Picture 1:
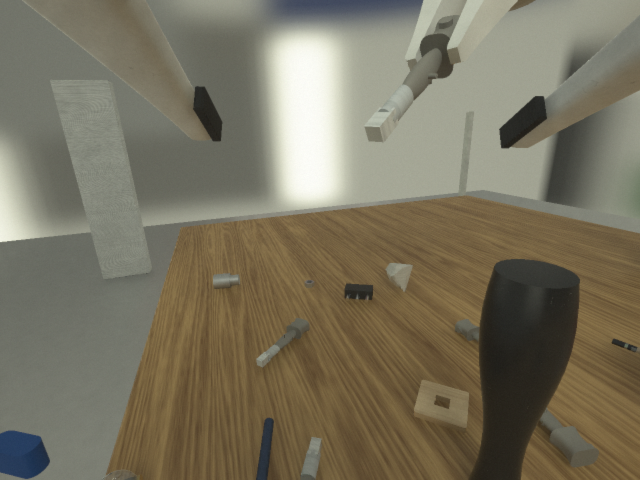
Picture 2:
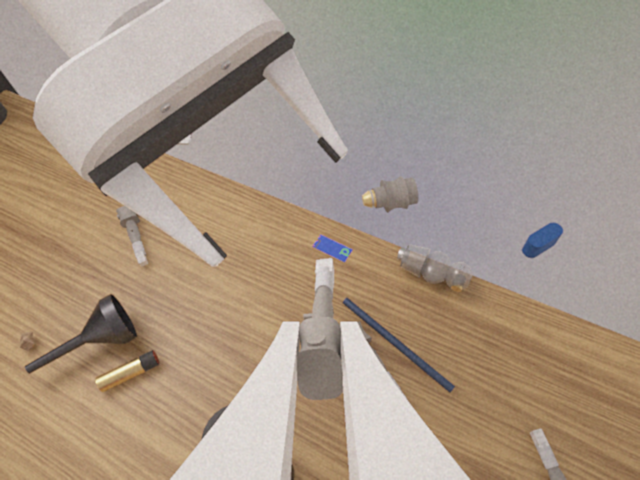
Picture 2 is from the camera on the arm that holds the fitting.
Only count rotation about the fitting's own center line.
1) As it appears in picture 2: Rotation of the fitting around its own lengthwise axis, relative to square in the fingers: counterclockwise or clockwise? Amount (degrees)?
Counterclockwise, 8.0°

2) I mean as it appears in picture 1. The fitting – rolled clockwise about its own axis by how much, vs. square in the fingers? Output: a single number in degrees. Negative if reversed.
8.0

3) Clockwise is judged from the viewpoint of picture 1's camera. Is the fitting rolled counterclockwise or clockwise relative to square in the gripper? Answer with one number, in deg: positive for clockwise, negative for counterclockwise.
8.0

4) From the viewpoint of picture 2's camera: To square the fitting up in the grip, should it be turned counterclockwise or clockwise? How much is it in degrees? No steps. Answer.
Clockwise, 8.0°
